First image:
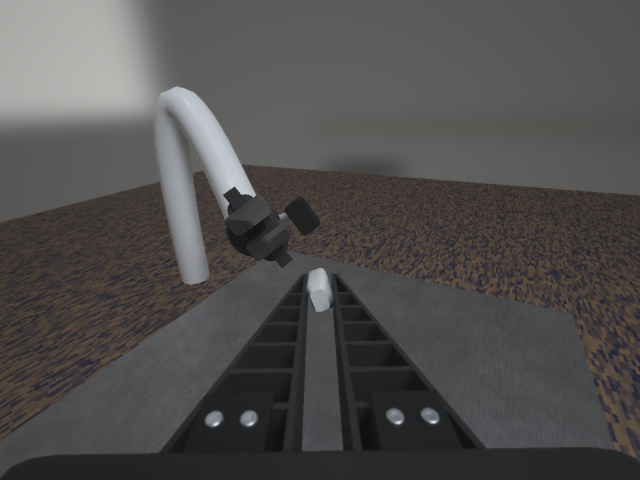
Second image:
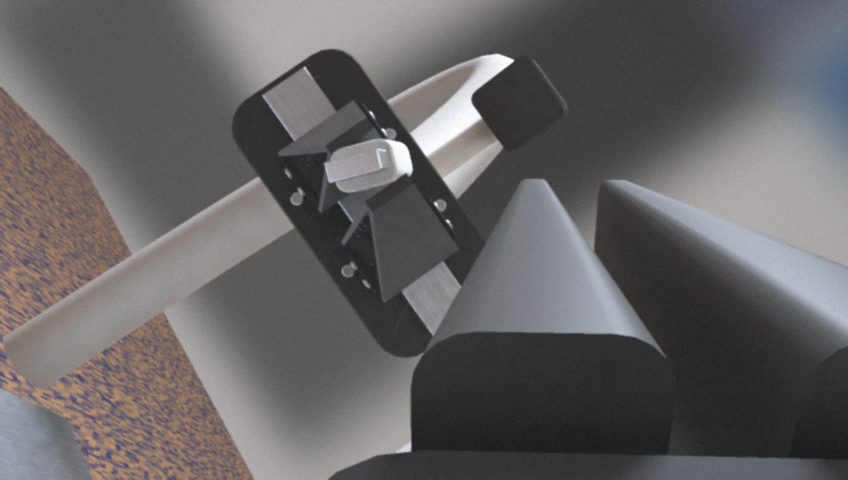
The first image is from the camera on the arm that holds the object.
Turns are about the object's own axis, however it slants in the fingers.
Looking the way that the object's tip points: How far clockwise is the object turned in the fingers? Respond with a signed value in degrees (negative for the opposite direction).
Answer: -21
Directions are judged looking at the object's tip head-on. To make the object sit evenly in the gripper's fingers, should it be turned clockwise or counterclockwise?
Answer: Counterclockwise
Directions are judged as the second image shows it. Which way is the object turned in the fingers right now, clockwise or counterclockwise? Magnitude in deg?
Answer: Clockwise, 21 deg
